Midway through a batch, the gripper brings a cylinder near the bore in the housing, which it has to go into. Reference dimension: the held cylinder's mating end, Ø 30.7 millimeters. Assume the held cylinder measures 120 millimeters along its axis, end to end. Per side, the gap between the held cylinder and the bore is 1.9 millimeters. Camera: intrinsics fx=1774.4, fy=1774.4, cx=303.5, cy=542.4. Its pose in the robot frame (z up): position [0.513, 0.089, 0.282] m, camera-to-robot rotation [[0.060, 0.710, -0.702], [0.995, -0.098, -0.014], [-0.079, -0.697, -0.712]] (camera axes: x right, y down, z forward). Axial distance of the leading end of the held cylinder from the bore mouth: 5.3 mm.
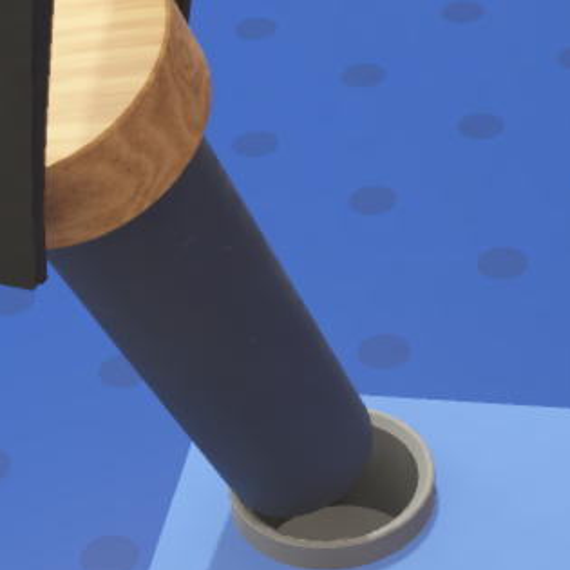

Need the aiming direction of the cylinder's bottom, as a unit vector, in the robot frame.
[-0.29, 0.26, -0.92]
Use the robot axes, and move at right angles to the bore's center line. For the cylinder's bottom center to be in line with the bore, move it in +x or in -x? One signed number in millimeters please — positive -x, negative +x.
-1.4
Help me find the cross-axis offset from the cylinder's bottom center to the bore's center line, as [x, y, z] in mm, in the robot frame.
[1.4, 5.5, 0.0]
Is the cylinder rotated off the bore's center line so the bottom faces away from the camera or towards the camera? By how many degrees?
Away, 17°
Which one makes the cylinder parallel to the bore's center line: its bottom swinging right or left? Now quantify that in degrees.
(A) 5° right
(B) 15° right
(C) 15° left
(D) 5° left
C
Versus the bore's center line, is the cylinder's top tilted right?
No
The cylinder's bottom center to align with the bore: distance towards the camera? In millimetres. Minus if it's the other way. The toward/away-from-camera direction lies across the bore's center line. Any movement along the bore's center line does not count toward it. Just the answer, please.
1.4
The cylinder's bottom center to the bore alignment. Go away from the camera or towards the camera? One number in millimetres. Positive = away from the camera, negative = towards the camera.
-1.4
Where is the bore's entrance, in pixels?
(330, 472)
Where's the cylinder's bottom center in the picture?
(300, 450)
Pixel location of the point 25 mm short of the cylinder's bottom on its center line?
(257, 388)
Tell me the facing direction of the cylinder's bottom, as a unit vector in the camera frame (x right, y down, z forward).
[0.31, 0.41, 0.86]
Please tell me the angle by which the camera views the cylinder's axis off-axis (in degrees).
34°
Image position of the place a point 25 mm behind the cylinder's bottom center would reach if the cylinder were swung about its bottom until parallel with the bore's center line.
(289, 351)
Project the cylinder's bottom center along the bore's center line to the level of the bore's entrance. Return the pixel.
(302, 470)
